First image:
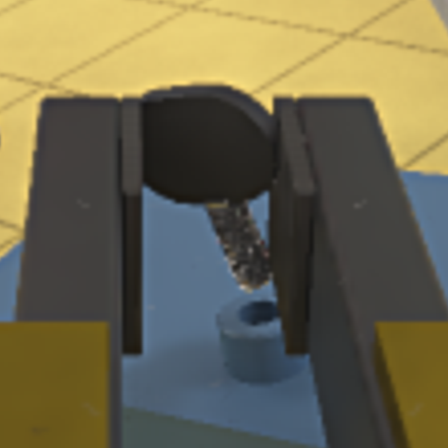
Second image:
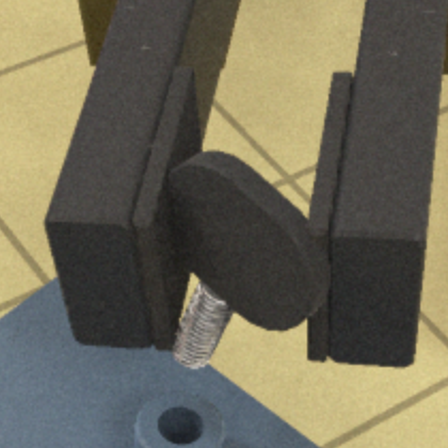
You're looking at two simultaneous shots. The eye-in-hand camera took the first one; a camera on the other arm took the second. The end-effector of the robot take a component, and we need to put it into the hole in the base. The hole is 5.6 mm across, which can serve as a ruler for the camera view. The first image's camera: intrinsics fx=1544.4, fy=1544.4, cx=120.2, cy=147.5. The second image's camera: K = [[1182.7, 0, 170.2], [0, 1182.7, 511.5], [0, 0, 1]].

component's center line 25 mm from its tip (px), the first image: [181, 99]
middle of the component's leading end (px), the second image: [190, 352]
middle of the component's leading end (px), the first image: [257, 279]

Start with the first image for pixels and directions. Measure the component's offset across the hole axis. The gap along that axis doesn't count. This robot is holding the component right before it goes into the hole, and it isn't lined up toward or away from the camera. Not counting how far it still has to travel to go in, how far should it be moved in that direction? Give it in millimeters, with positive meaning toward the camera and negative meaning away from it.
-5 mm
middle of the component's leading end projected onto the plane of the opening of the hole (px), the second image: [184, 392]
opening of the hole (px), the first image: [259, 312]
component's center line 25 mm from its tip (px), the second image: [261, 202]
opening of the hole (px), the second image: [180, 425]
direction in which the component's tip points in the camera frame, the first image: [0.37, 0.84, 0.40]
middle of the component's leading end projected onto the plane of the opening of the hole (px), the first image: [266, 333]
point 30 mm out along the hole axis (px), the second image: [205, 246]

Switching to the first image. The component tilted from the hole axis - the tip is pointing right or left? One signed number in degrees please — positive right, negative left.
12

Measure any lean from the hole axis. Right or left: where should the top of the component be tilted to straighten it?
right
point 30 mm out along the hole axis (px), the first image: [222, 92]
